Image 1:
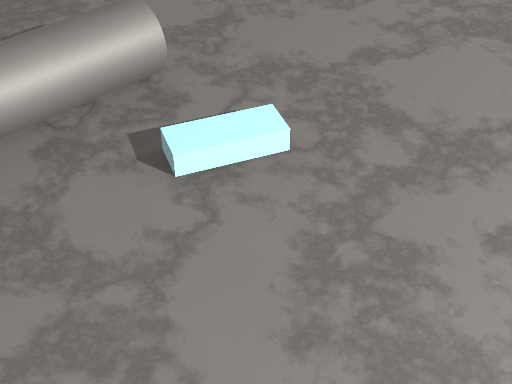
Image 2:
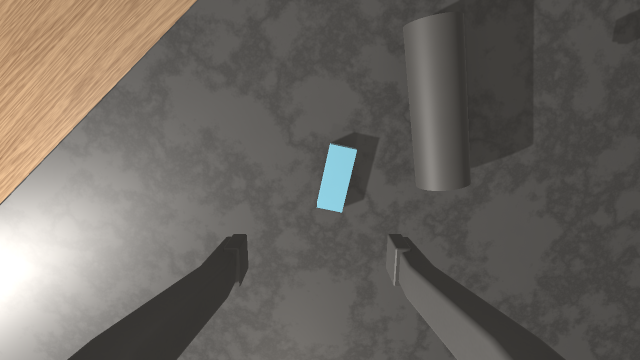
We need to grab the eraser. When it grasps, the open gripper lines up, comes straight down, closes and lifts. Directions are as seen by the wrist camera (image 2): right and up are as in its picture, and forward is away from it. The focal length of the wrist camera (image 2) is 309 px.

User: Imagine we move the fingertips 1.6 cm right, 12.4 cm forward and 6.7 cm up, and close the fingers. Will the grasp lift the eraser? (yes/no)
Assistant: no
